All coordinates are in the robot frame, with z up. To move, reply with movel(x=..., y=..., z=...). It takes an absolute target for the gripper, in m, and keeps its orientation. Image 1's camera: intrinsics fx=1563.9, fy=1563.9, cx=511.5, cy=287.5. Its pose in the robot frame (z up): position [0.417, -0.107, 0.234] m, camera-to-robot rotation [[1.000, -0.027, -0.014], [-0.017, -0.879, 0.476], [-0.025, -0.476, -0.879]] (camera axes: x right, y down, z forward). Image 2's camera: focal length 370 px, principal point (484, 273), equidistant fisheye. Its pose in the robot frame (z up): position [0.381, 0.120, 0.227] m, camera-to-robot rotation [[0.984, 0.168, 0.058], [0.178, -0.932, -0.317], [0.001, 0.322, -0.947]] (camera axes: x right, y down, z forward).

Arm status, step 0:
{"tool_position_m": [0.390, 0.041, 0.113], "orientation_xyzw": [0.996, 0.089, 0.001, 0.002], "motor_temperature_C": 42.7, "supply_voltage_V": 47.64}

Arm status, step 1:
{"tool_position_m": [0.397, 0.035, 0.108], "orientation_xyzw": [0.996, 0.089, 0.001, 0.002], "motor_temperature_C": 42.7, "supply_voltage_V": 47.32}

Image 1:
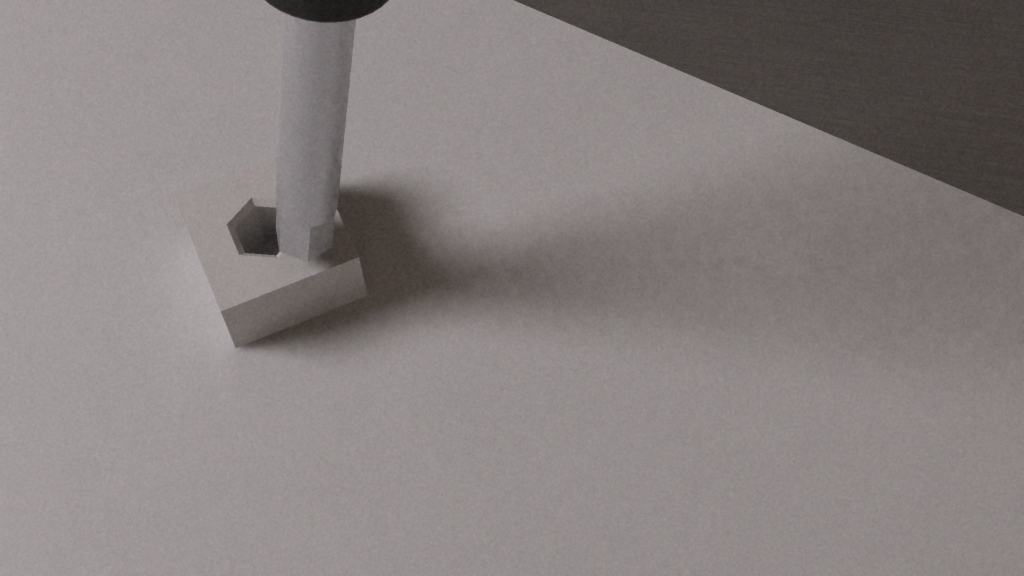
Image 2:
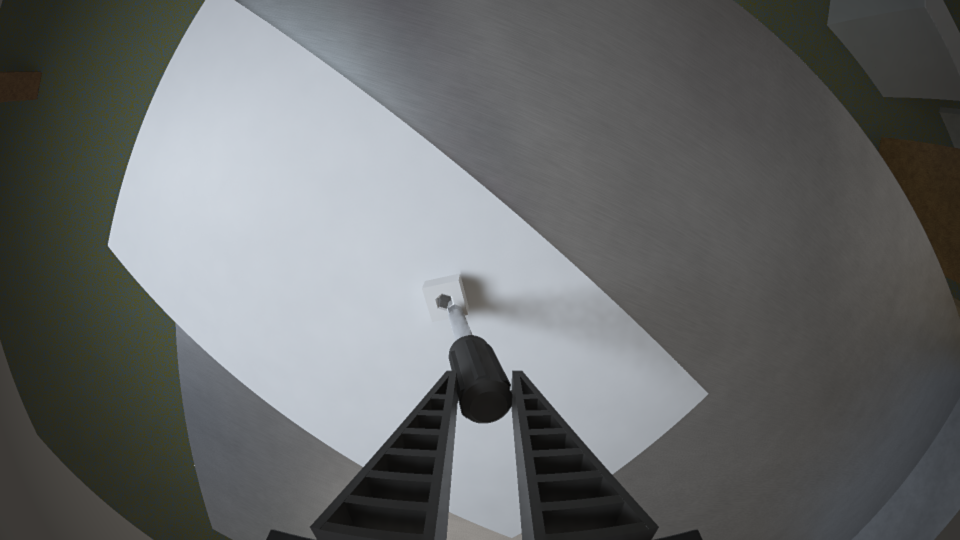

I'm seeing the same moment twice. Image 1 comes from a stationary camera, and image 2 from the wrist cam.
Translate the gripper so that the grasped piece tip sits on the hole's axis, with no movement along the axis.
movel(x=0.390, y=0.039, z=0.108)
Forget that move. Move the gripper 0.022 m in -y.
movel(x=0.397, y=0.013, z=0.108)
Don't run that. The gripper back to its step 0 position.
movel(x=0.390, y=0.041, z=0.113)
